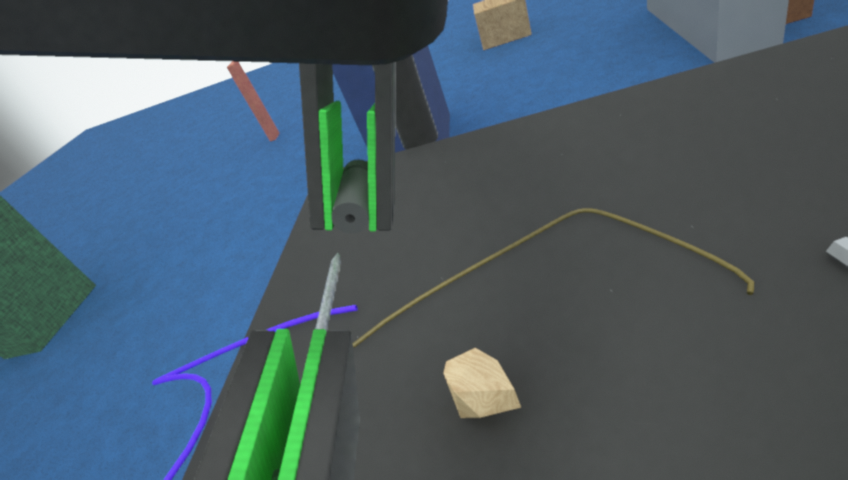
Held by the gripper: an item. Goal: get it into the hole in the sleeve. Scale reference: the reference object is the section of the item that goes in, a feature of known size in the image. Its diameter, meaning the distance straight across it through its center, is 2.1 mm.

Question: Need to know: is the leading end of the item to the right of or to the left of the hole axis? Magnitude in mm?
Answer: left, 1.0 mm
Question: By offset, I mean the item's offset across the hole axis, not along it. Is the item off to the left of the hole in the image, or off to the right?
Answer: It's off to the left.
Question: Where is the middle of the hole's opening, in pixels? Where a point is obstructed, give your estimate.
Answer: (350, 218)
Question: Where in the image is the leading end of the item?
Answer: (338, 253)
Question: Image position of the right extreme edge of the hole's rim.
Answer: (355, 219)
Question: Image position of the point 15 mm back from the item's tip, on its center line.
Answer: (327, 301)
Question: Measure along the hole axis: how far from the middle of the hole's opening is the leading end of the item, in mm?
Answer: 13.7 mm
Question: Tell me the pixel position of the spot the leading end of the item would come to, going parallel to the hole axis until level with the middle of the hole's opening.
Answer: (345, 218)
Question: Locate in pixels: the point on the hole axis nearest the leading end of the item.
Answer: (342, 253)
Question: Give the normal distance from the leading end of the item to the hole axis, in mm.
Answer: 1.0 mm
